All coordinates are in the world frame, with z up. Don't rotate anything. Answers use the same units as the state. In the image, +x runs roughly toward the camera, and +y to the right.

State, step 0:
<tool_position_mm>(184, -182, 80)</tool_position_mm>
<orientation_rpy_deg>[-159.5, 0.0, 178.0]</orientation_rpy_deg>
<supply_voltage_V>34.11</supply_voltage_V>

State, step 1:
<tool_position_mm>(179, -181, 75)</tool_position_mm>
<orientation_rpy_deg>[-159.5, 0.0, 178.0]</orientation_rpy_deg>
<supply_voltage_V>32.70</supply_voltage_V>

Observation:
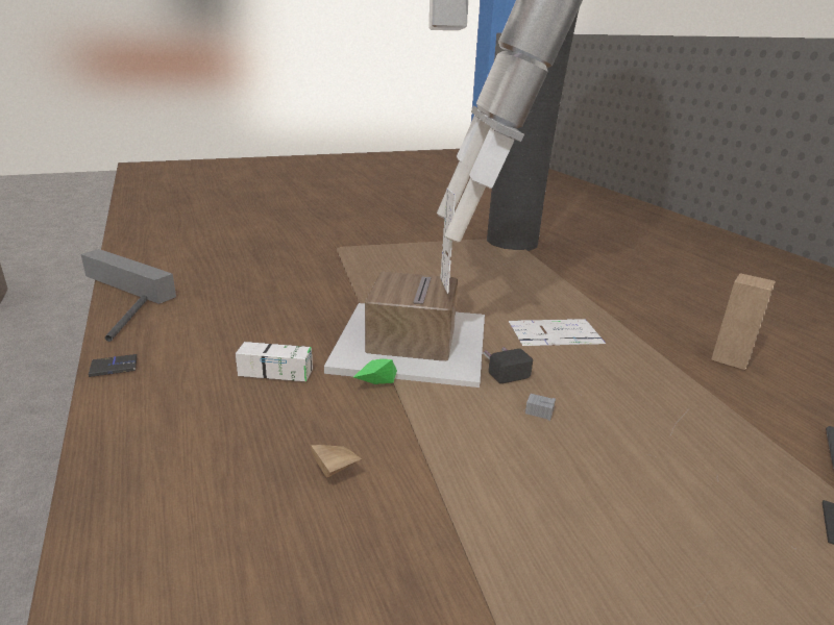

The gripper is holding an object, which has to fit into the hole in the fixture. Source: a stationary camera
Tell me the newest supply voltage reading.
32.70 V
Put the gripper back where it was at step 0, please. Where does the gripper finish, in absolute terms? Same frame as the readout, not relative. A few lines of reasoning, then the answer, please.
Now at (179, -181, 75)
Move by (5, -1, 5)
x: 179 + 5 = 184
y: -181 - 1 = -182
z: 75 + 5 = 80
Final answer: (184, -182, 80)
